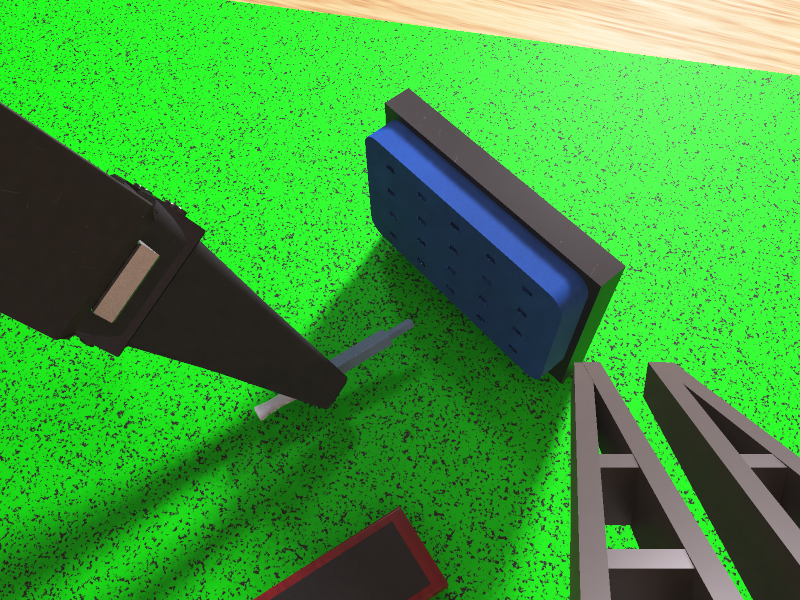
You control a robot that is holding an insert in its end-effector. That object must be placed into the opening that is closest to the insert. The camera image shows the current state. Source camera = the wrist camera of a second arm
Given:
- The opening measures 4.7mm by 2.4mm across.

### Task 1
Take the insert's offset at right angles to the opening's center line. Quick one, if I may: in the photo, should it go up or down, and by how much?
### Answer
Up, 0.9 mm

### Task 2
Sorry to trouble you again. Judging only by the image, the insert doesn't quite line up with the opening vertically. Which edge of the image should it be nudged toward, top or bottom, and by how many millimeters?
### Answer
Top, 0.9 mm

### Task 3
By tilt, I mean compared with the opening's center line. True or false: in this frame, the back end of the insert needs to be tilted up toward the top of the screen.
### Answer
False

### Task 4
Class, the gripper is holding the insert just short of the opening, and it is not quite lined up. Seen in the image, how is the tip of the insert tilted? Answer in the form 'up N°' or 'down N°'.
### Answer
down 6°

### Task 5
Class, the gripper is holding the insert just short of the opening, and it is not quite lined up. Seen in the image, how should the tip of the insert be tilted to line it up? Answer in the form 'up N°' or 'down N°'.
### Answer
up 6°

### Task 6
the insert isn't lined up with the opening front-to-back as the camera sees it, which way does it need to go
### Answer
forward, toward the camera

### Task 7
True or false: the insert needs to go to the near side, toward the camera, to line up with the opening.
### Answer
True

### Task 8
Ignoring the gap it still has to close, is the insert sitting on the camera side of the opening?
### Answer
No

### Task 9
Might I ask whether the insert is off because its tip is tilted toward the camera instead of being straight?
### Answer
Yes

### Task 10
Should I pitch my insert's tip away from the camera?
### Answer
Yes.

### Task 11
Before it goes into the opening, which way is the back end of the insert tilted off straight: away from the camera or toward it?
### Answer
The back end is tilted 8° away from the camera.
